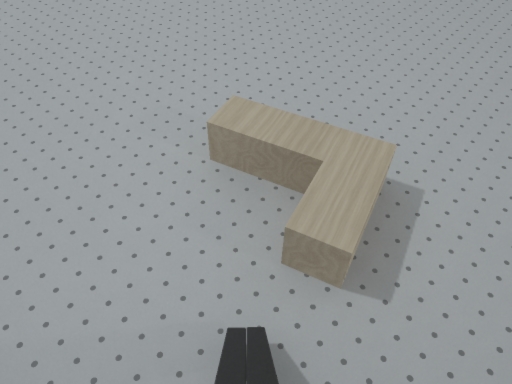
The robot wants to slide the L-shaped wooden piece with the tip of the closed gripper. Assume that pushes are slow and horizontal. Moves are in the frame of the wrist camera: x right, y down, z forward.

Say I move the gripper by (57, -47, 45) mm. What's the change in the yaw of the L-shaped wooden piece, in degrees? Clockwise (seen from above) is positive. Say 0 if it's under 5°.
-34
